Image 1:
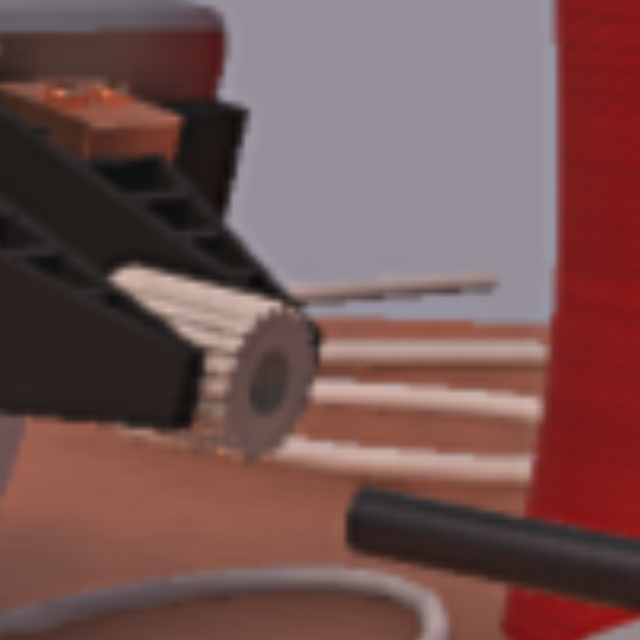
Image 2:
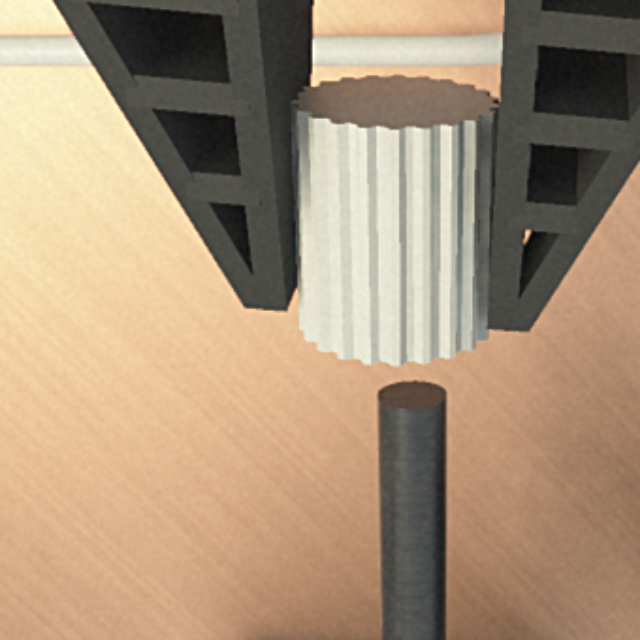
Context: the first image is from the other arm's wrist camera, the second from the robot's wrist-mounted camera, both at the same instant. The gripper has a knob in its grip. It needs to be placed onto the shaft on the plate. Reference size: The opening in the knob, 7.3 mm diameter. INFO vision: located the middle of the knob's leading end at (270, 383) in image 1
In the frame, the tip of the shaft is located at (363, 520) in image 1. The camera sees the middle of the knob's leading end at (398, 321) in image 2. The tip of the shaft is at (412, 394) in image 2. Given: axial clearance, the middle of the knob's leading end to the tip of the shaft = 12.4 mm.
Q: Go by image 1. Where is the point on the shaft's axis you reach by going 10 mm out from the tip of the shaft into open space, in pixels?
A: (281, 503)

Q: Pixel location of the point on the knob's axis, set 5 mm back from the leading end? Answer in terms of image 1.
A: (231, 372)

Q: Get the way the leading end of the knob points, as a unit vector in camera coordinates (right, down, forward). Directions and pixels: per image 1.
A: [0.79, 0.17, -0.58]

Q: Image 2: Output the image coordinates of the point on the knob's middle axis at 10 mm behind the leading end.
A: (397, 214)

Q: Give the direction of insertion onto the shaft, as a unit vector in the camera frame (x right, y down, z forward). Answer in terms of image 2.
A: [-0.04, 0.95, 0.32]

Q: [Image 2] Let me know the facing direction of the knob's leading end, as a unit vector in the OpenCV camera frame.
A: [-0.05, 0.92, 0.39]

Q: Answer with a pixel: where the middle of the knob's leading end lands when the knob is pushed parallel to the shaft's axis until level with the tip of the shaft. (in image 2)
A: (399, 449)

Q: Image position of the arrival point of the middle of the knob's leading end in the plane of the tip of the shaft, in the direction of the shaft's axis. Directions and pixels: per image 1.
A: (371, 400)

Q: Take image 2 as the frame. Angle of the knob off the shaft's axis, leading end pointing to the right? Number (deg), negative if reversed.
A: -0.1

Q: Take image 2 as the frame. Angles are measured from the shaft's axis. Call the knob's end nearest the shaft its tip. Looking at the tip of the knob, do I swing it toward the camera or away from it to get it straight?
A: Toward

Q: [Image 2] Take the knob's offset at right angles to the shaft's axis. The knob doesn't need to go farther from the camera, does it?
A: Yes, it does.

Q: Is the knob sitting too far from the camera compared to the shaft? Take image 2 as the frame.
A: No

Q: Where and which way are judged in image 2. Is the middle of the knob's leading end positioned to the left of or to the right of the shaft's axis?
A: Left

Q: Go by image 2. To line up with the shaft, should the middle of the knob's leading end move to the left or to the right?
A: Right

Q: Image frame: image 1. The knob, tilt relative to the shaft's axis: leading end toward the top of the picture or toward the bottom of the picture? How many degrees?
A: 4.5° down

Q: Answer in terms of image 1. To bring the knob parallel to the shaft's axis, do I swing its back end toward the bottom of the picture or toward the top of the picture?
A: Down
